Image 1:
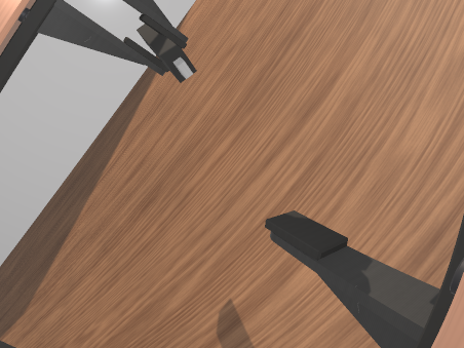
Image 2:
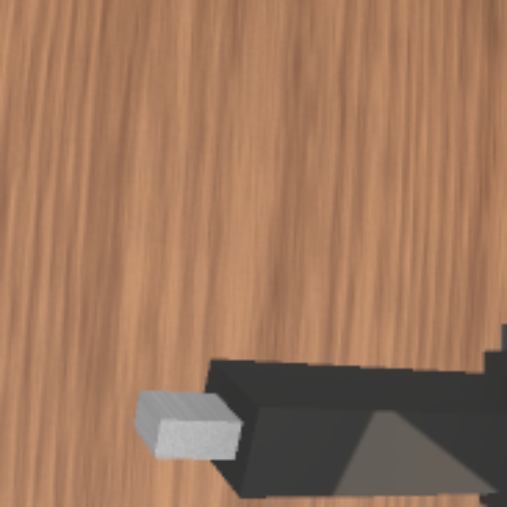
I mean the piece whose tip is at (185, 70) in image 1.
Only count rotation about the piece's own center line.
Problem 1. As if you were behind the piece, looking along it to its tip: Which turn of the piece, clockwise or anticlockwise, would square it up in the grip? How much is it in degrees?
clockwise, 19 deg
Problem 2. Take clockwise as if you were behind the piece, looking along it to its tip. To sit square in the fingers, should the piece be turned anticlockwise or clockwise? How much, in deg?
clockwise, 19 deg
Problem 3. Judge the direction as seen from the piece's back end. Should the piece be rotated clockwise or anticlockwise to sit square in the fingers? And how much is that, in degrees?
clockwise, 19 deg
